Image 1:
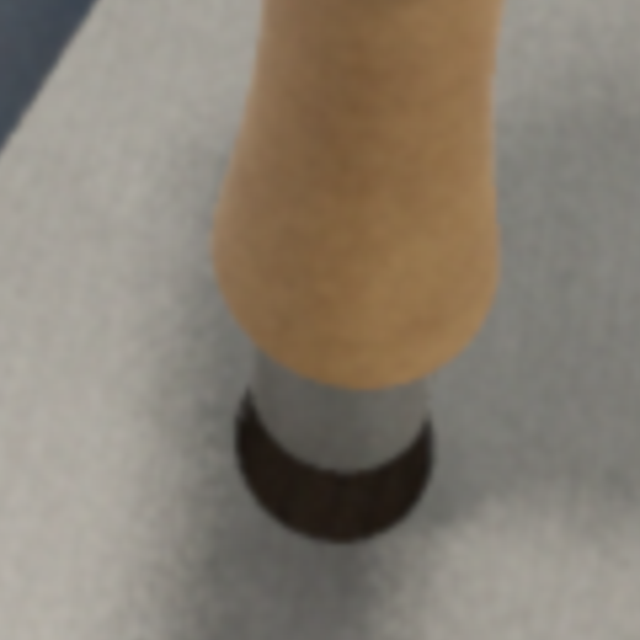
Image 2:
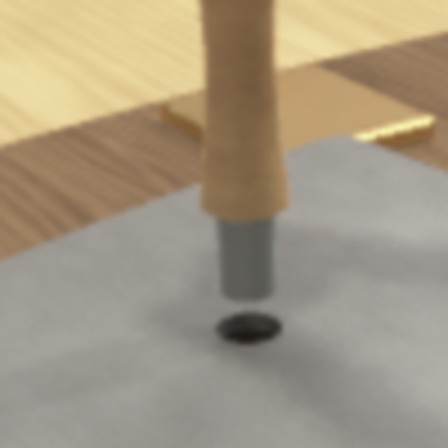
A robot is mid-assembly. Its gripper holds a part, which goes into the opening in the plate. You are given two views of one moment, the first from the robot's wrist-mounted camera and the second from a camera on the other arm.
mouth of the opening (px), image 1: (334, 440)
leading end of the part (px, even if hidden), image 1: (340, 383)
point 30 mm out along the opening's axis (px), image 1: (365, 153)
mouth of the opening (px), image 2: (249, 327)
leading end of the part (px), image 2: (247, 289)
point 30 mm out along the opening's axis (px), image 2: (242, 146)
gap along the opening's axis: 6.7 mm
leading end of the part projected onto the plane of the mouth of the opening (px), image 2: (249, 327)
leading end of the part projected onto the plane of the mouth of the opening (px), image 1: (334, 440)

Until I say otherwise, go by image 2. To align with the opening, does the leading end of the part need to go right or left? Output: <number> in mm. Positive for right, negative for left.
0.0
